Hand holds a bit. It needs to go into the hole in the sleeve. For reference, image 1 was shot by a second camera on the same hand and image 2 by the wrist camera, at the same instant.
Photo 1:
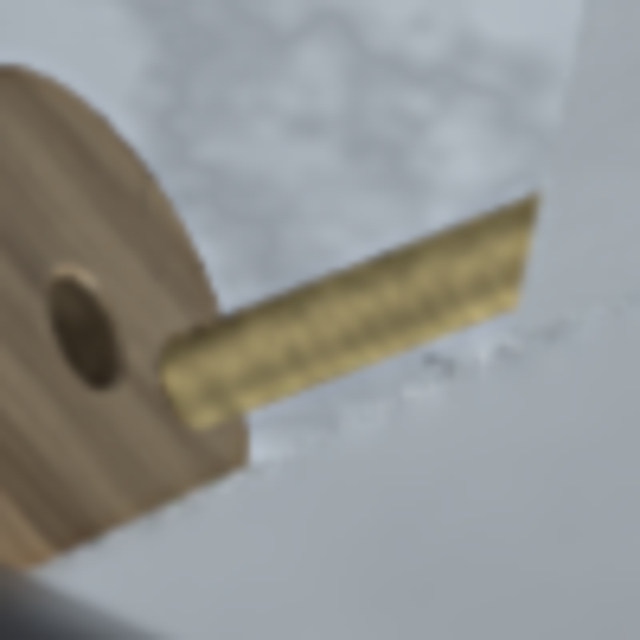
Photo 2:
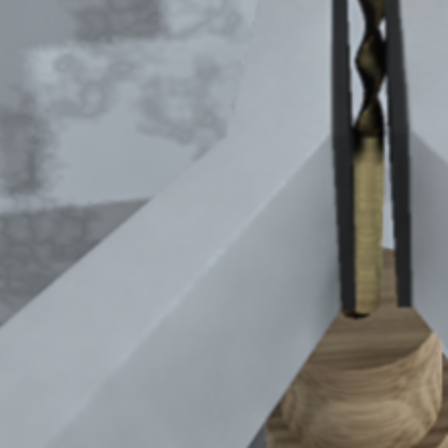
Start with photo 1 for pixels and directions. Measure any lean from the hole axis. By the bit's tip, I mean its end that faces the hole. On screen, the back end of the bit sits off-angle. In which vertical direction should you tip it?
Up
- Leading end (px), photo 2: (365, 304)
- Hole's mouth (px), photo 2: (356, 304)
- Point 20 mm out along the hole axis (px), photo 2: (349, 157)
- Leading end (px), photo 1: (179, 385)
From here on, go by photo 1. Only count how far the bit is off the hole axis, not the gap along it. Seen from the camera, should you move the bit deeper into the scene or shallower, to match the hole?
Deeper
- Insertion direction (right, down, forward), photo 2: [0.02, 0.87, 0.49]
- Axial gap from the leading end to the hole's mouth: 3 mm
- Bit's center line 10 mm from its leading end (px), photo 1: (466, 273)
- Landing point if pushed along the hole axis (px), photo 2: (366, 328)
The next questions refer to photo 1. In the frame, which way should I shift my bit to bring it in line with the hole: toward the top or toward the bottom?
top
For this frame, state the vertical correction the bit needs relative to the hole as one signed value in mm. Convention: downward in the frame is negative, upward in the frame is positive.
+3 mm
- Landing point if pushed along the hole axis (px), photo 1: (85, 426)
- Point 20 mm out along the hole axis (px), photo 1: (637, 86)
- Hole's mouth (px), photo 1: (88, 329)
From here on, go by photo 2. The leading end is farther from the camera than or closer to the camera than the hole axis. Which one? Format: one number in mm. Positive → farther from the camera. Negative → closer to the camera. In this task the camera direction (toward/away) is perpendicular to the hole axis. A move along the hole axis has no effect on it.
-4
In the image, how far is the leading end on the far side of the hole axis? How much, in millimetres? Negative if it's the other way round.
-4
